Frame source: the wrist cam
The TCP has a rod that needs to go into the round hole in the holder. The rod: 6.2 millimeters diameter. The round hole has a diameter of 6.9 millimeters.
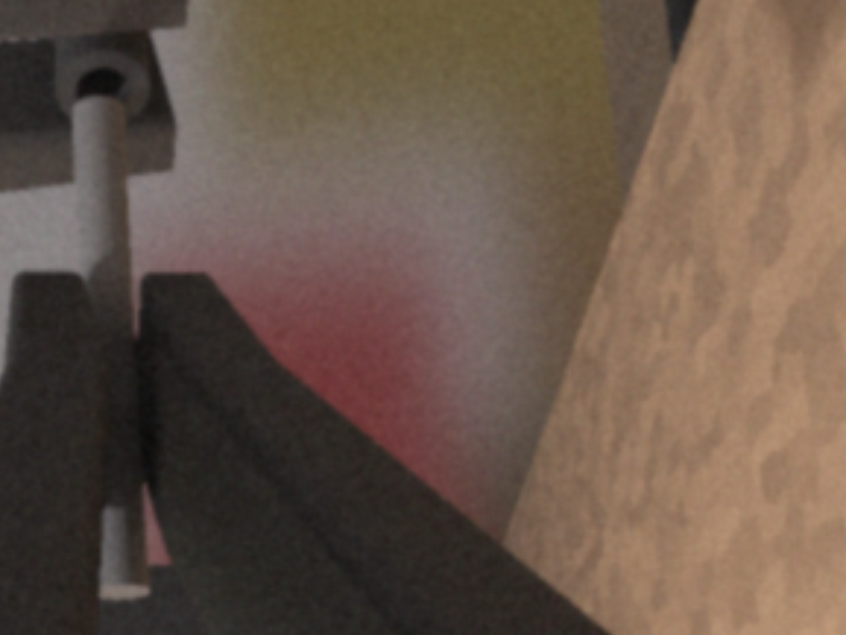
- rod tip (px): (97, 110)
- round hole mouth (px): (102, 90)
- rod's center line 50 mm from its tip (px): (116, 498)
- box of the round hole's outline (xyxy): [75, 67, 130, 112]
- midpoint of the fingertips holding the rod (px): (108, 363)
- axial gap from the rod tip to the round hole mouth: 2.0 mm
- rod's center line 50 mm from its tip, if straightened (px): (111, 415)
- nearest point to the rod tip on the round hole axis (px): (103, 100)
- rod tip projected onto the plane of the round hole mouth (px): (97, 100)
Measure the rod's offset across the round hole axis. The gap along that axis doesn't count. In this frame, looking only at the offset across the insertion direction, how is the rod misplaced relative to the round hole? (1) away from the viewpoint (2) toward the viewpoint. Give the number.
1
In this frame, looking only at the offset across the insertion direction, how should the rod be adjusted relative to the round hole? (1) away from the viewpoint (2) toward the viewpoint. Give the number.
2
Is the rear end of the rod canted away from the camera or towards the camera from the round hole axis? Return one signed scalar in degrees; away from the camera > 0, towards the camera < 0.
+21
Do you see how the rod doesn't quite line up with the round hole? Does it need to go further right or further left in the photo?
It needs to go further right.
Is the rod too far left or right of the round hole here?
left
